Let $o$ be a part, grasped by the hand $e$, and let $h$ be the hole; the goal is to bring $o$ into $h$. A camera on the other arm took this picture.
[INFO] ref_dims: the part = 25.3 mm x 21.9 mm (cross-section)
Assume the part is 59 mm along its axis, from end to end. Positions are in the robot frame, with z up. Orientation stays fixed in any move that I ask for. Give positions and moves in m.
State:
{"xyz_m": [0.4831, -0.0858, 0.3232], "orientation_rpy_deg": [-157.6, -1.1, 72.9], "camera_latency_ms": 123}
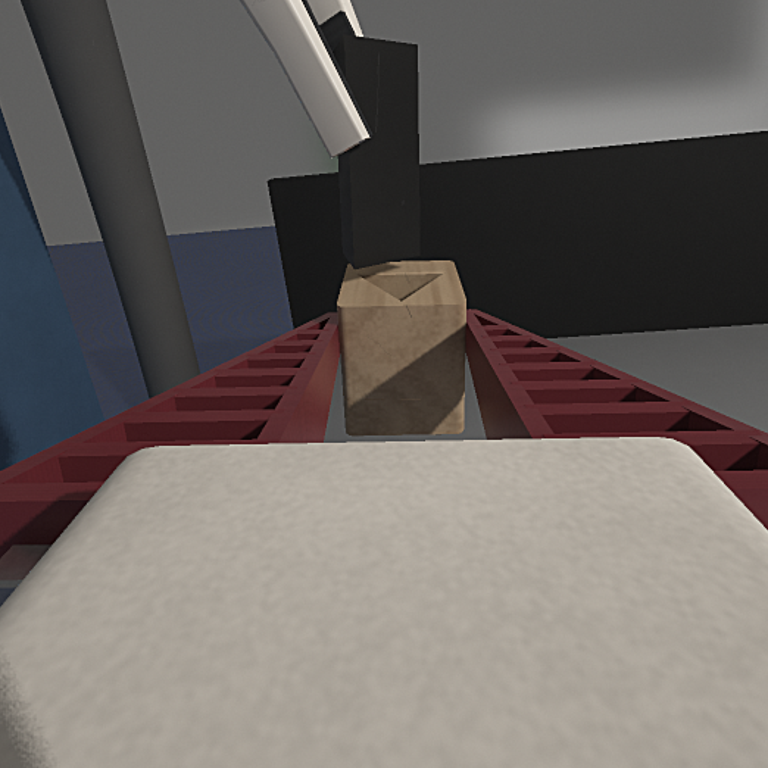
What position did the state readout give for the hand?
[0.4831, -0.0858, 0.3232]

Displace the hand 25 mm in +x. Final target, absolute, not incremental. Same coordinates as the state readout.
[0.5081, -0.0858, 0.3232]
